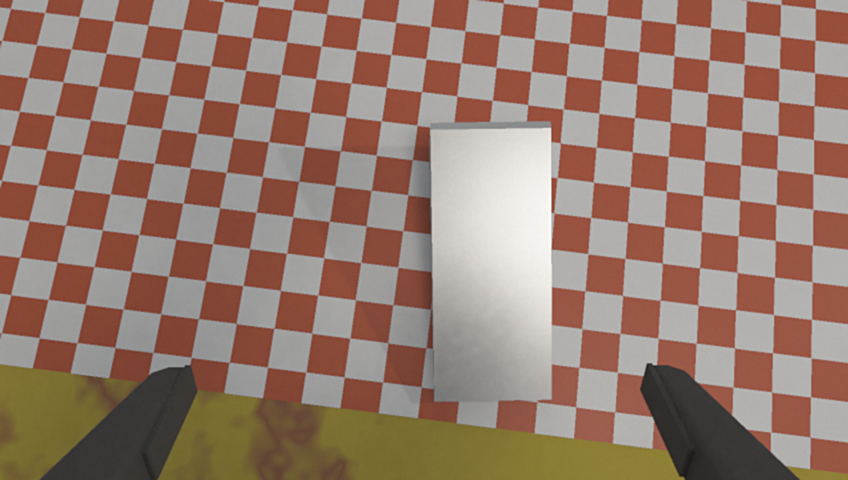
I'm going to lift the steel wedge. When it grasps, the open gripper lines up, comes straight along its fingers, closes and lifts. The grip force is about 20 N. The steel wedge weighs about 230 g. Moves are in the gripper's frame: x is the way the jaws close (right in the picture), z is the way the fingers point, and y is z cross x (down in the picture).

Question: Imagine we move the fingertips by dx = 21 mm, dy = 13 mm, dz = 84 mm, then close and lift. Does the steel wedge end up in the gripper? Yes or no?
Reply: Yes
